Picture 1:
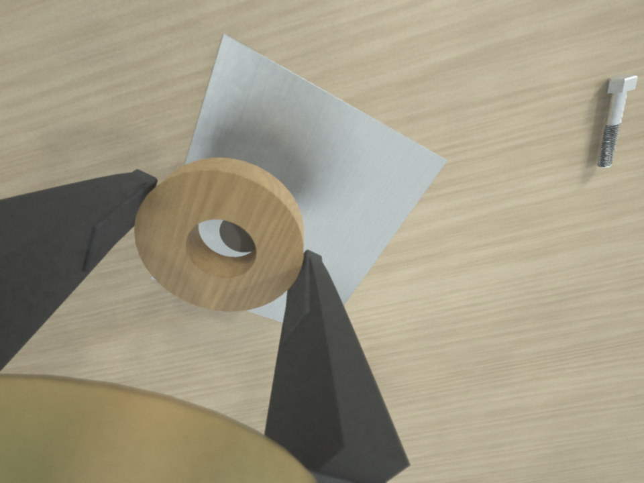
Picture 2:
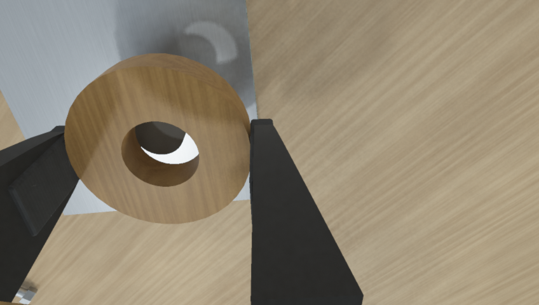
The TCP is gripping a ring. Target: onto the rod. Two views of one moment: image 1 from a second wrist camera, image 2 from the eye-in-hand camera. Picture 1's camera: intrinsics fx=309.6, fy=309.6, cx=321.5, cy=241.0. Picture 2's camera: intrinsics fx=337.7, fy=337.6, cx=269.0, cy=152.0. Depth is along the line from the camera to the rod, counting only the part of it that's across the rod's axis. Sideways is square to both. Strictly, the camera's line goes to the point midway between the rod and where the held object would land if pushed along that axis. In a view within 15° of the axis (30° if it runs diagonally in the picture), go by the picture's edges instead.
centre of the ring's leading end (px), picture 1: (230, 230)
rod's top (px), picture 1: (242, 233)
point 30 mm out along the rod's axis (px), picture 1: (223, 285)
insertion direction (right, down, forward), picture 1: [-0.04, -0.51, 0.86]
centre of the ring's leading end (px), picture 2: (170, 134)
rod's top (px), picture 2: (158, 133)
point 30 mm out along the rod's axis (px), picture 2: (129, 187)
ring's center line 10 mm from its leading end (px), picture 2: (163, 150)
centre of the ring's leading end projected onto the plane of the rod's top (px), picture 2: (171, 132)
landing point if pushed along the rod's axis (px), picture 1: (231, 228)
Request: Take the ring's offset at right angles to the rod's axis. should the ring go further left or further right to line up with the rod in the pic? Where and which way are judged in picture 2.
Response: further left
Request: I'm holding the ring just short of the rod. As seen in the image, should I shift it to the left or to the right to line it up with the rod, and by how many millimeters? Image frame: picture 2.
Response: To the left, 3.6 mm
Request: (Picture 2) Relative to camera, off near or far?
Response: Near
